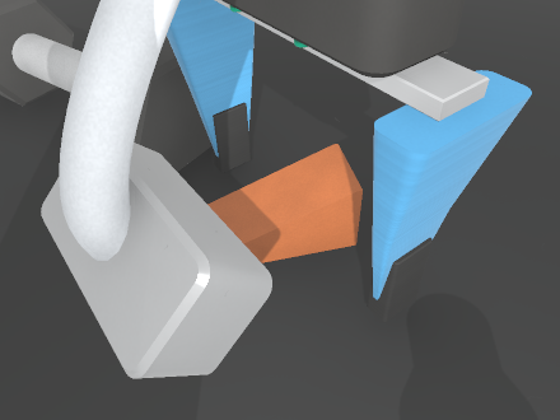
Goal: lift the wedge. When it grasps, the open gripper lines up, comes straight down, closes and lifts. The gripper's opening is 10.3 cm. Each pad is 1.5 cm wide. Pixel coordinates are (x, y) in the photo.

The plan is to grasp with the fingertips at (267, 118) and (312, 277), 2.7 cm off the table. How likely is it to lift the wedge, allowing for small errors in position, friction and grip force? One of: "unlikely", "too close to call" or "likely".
too close to call
